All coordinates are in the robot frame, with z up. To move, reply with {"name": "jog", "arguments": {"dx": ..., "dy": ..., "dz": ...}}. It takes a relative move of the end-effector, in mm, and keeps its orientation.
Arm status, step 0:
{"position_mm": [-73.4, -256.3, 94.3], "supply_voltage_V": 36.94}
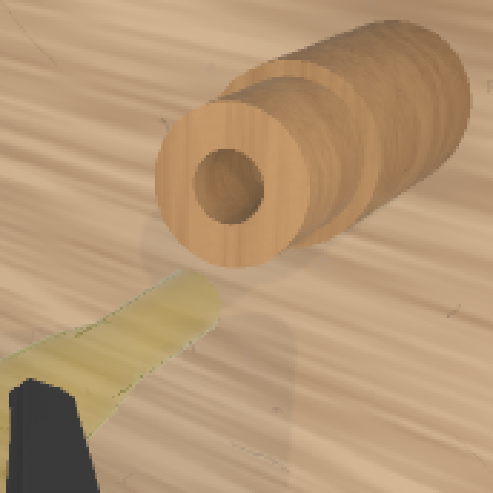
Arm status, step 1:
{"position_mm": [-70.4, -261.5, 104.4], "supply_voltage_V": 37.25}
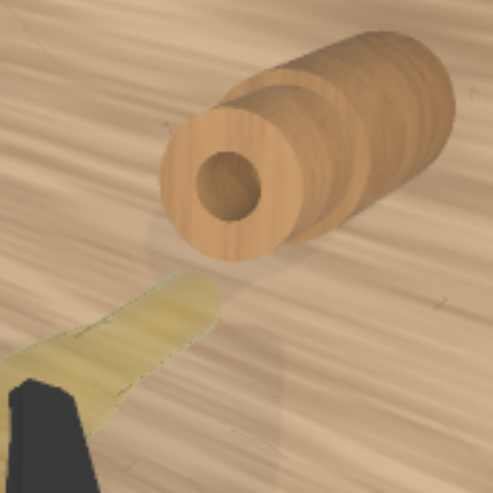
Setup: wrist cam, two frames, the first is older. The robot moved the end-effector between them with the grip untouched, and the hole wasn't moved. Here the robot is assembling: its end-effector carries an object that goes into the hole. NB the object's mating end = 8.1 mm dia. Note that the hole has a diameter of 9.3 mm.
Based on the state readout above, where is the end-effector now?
[-70.4, -261.5, 104.4]
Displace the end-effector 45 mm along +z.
{"name": "jog", "arguments": {"dx": 0.0, "dy": 0.0, "dz": 45.0}}
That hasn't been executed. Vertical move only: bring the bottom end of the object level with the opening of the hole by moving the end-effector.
{"name": "jog", "arguments": {"dx": 0.0, "dy": 0.0, "dz": -21.4}}
